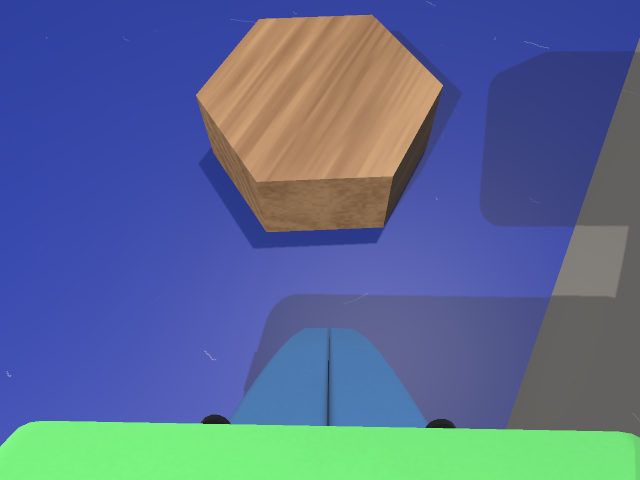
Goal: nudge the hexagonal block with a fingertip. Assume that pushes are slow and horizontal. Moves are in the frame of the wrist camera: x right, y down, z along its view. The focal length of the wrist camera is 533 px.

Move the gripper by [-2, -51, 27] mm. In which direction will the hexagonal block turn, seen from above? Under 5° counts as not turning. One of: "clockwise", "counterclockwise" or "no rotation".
no rotation

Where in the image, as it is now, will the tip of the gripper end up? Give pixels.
[322, 162]

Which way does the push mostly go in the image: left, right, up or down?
up
